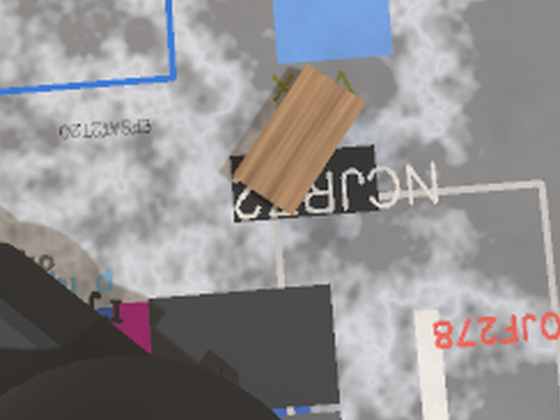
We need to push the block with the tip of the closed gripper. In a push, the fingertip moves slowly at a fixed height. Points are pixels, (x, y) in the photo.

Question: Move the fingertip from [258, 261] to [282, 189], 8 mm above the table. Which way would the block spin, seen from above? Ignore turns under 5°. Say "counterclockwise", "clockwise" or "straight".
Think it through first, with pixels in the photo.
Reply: In the photo, it goes mostly up.
The center of mass is at [299, 140].
The push's line passes through the center of mass.
Pushing up, through the center of mass, slides it with almost no turn.
Answer: straight
